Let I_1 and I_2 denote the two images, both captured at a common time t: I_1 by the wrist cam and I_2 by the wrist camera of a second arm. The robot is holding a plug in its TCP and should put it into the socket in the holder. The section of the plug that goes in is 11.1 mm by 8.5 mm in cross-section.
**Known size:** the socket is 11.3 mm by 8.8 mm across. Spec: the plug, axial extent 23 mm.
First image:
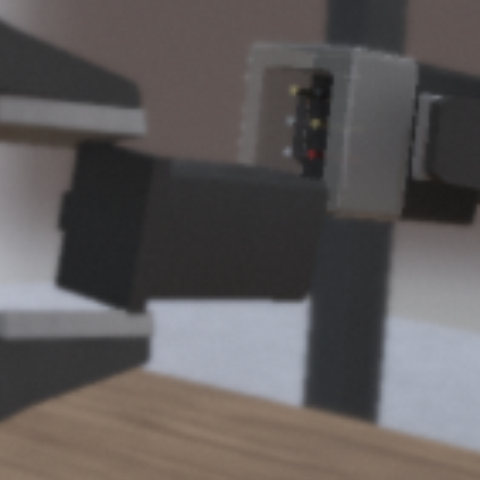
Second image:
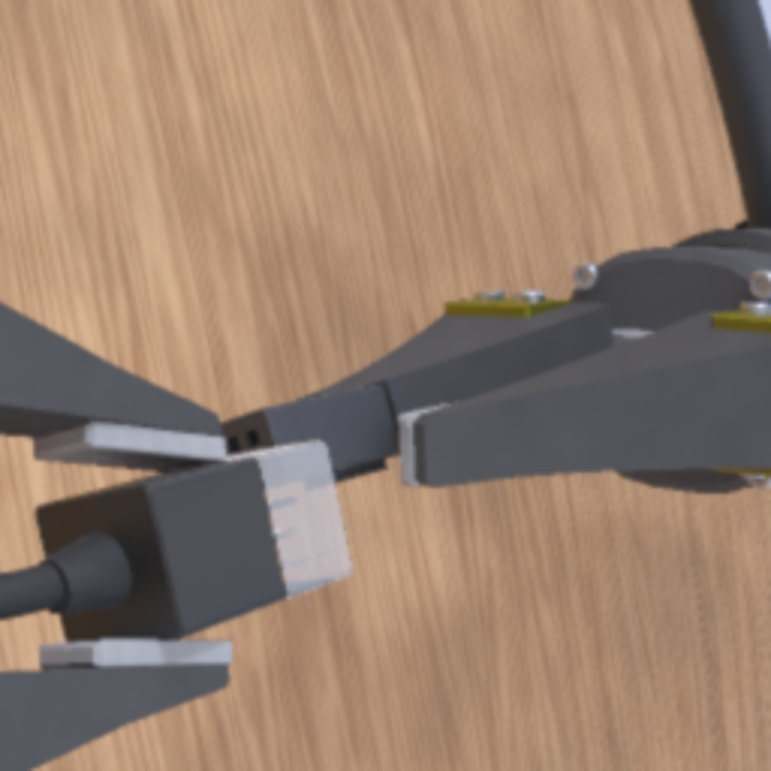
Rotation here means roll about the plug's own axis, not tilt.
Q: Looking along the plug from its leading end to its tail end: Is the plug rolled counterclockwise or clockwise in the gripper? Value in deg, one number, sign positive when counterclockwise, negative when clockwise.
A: +17.3
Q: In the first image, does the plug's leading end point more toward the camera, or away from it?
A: away
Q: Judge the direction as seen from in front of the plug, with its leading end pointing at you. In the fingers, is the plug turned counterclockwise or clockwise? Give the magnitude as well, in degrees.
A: 17.3° counterclockwise
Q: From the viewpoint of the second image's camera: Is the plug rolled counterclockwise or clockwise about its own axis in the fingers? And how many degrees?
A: 17.3° counterclockwise
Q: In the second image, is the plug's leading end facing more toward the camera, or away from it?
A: toward
